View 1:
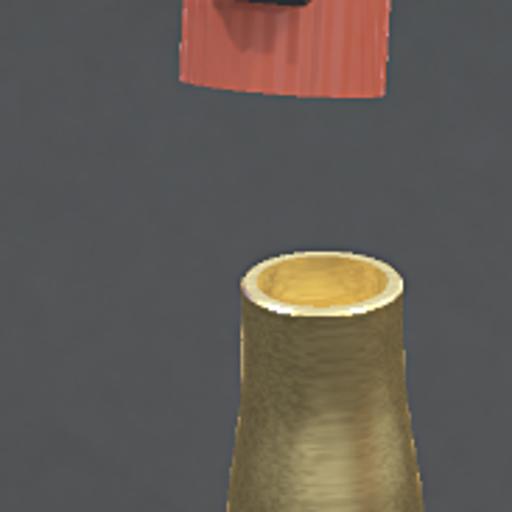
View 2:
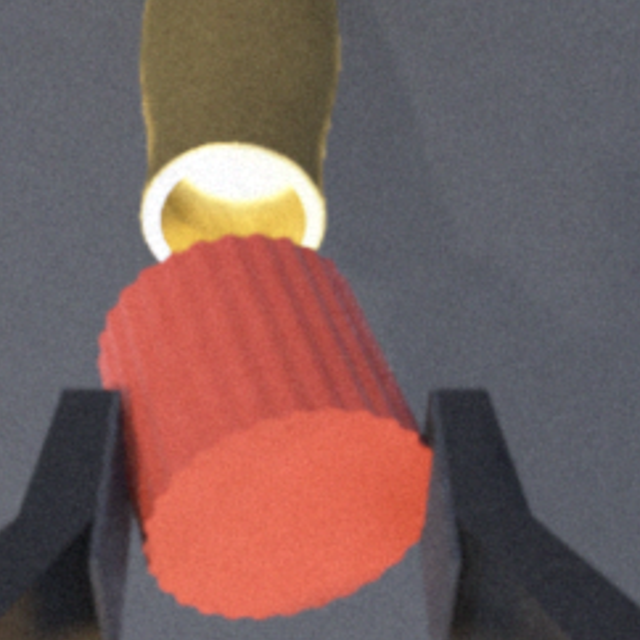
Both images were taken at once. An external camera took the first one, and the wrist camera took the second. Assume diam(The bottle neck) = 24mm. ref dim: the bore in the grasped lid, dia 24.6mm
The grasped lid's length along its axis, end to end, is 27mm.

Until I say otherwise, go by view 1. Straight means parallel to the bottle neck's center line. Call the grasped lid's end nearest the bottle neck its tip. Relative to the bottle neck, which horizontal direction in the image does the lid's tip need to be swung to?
Right
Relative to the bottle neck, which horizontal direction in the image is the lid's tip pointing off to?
Left
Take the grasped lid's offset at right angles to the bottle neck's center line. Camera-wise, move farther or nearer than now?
Nearer
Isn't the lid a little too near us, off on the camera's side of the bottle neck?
No
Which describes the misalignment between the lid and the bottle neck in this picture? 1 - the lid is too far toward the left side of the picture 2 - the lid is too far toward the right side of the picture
1
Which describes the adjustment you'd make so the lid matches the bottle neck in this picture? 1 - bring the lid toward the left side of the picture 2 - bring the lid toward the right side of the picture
2
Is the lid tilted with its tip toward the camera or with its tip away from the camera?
It's tilted 14° with its tip toward the camera.
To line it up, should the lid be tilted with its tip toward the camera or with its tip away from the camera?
Tilt it 14° with its tip away from the camera.
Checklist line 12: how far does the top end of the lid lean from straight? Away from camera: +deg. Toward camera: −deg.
14°
